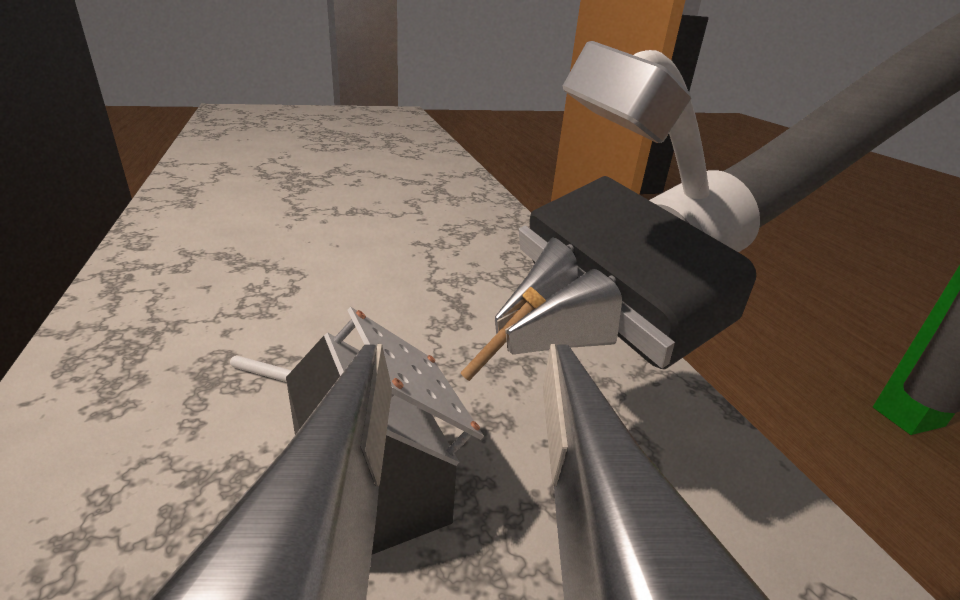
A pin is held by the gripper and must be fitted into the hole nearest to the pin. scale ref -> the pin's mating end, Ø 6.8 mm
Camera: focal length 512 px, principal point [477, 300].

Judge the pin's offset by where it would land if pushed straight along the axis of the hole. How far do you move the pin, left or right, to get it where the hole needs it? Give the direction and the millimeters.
7.2 mm left

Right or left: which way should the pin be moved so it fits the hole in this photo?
left

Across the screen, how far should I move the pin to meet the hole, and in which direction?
7.2 mm to the left
